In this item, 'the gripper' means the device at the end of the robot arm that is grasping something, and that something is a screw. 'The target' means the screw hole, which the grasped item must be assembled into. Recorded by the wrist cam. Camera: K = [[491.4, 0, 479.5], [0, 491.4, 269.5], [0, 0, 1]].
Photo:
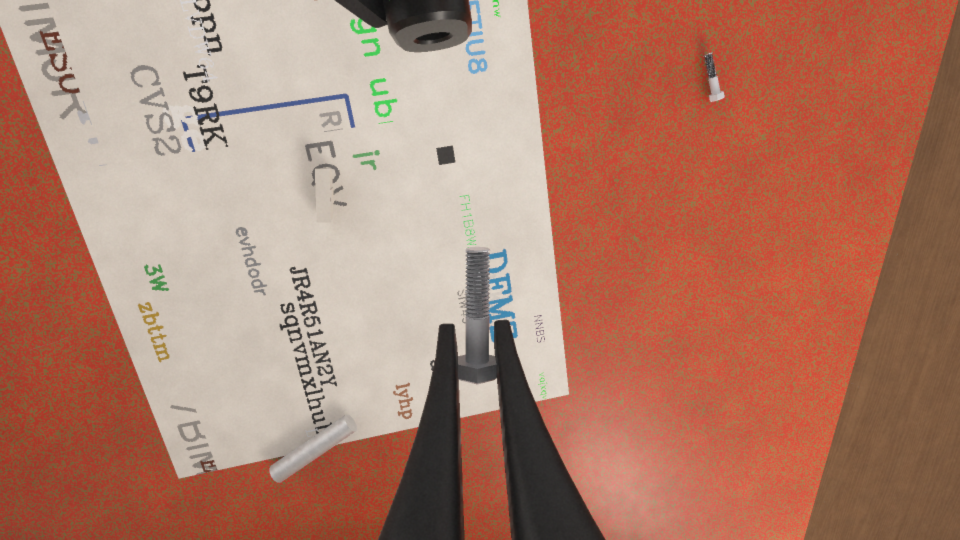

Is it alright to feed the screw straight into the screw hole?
No. Swing the screw's back end 10° right, pivoting on its tip. Shift the screw 1.9 mm left. Then guide it straight in.

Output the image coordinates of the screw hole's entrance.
[433, 38]

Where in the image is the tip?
[477, 248]

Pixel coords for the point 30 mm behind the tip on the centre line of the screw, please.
[477, 368]

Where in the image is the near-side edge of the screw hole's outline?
[432, 33]

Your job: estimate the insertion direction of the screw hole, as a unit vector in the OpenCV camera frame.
[-0.16, -0.97, -0.21]

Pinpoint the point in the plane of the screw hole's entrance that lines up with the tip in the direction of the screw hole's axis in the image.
[442, 37]

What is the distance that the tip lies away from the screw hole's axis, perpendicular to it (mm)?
1.9 mm
